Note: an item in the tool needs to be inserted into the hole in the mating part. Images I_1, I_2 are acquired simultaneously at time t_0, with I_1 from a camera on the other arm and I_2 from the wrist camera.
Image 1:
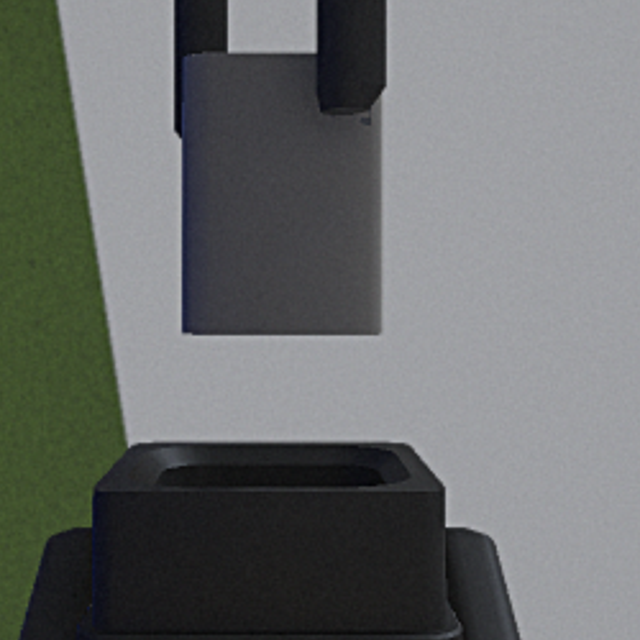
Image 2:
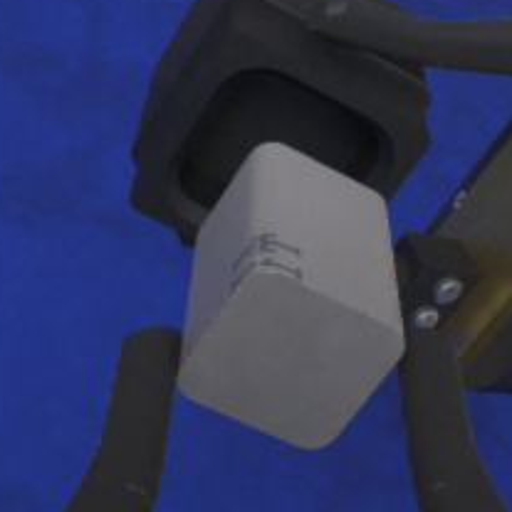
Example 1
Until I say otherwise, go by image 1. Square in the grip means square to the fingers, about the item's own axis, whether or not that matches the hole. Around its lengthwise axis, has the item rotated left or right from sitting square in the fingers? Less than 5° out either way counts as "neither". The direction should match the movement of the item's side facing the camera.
Left

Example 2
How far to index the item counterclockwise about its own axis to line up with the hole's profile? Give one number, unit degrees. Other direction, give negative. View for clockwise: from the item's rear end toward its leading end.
0

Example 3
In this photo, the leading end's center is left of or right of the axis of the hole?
Right

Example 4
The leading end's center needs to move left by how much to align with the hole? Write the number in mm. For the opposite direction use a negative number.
+1

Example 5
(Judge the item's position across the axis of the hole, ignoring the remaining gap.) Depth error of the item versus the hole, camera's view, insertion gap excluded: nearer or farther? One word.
nearer

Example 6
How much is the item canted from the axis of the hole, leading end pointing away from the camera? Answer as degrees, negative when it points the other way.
0
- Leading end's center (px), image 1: [281, 331]
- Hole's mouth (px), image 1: [270, 463]
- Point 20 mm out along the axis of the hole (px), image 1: [270, 279]
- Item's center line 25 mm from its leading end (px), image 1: [282, 99]
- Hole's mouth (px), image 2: [278, 171]
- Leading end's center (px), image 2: [291, 224]
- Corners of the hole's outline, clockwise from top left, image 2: [246, 67], [395, 145], [307, 266], [163, 196]
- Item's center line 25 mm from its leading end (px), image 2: [290, 346]
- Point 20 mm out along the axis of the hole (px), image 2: [276, 250]
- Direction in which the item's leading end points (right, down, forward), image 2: [-0.02, -0.43, 0.90]
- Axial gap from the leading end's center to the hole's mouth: 14 mm
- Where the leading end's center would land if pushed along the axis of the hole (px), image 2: [291, 169]
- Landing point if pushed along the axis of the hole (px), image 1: [281, 465]
